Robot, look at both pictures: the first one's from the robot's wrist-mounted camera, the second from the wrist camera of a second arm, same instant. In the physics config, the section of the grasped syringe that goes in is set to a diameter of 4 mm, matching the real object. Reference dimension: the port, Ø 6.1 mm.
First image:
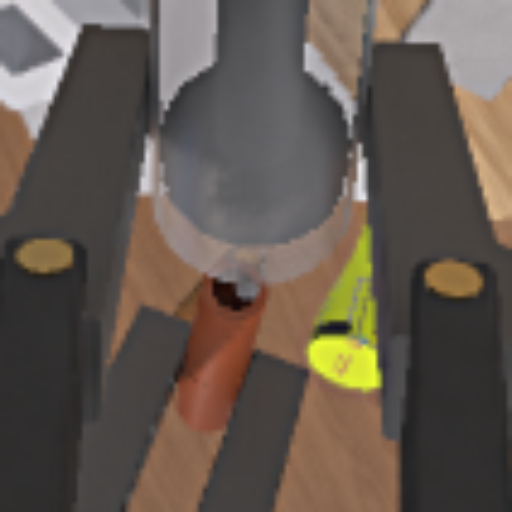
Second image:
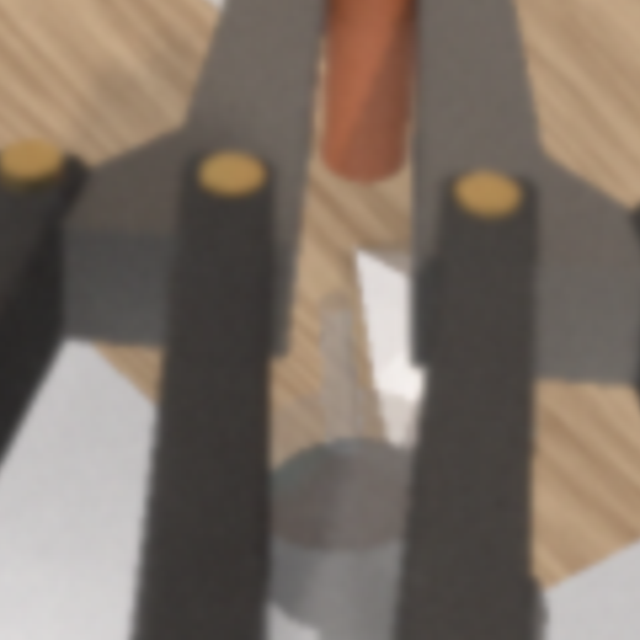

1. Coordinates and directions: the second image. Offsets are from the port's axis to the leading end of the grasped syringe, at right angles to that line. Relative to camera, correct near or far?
Far

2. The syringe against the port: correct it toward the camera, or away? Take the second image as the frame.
away

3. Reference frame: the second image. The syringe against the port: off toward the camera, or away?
toward the camera

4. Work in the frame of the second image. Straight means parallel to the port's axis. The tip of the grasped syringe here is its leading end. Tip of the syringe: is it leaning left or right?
Left.

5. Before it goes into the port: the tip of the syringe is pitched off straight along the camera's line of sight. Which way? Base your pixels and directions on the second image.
Away from the lens

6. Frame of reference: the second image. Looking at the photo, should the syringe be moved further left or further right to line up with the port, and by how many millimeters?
Further right, 2.3 mm
